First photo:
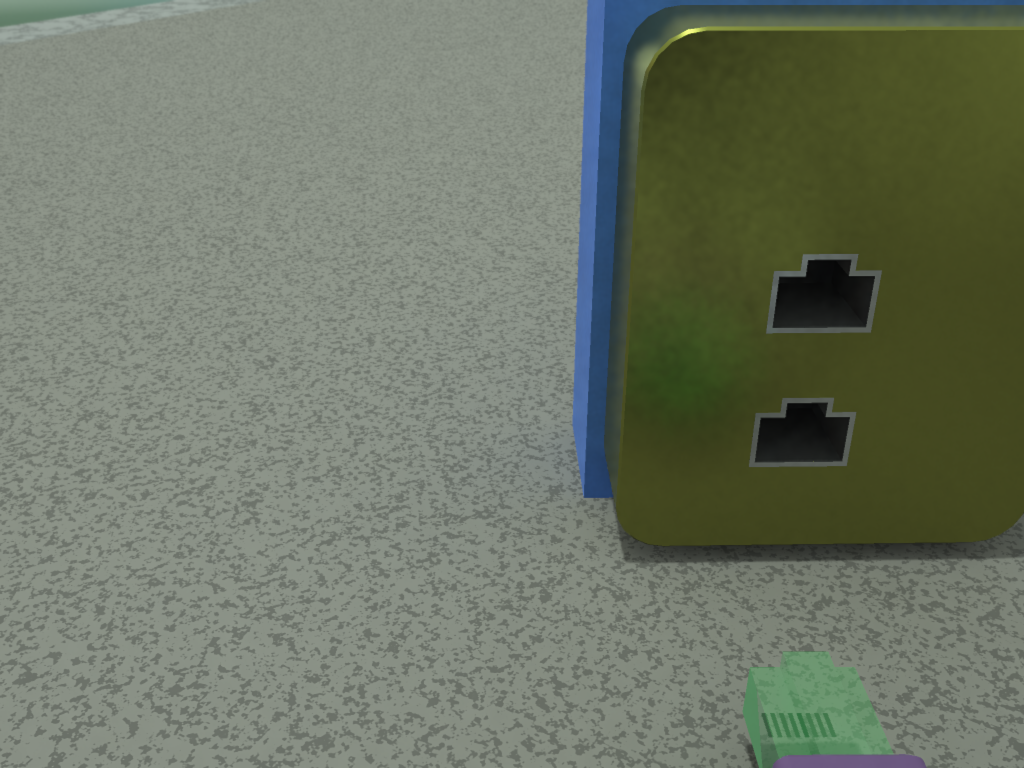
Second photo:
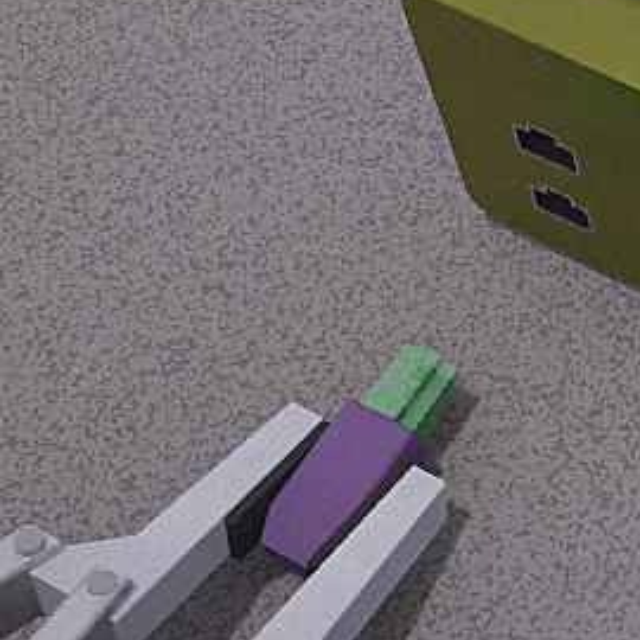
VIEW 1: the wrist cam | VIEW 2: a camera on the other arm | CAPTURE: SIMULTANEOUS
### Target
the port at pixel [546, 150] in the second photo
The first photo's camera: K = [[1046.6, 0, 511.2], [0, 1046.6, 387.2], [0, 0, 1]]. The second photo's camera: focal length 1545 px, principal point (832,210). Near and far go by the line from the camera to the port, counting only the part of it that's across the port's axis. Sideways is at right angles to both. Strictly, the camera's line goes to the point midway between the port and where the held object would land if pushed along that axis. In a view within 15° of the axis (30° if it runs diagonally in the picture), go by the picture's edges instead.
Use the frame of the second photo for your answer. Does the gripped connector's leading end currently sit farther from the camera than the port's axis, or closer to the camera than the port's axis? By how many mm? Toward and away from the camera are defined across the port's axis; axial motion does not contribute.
farther, 32.2 mm
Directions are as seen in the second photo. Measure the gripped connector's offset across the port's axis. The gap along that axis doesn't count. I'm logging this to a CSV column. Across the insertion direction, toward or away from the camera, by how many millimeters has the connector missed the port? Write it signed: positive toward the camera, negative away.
-32.2
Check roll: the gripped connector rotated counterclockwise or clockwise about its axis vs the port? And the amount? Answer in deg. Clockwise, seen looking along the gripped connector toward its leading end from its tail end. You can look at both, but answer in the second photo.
clockwise, 1°
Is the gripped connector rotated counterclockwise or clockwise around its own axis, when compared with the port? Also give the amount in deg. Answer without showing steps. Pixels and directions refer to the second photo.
clockwise, 1°
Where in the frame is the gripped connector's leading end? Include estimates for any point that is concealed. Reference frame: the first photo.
(797,687)
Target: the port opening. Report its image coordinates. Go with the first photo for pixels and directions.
(823,302)
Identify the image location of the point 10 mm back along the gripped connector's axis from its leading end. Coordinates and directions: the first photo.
(823,758)
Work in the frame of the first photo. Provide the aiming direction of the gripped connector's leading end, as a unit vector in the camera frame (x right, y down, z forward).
[-0.03, -0.47, 0.88]
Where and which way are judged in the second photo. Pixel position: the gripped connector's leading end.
(436,361)
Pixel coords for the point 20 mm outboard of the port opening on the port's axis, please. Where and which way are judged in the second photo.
(483,234)
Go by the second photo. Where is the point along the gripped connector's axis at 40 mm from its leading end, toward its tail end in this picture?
(304,543)
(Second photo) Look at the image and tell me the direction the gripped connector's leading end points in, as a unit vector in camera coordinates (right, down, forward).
[0.45, -0.75, 0.48]
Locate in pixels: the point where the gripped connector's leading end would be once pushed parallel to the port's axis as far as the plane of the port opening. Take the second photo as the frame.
(534,224)
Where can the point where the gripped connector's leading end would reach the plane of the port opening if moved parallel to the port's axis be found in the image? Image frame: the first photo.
(732,512)
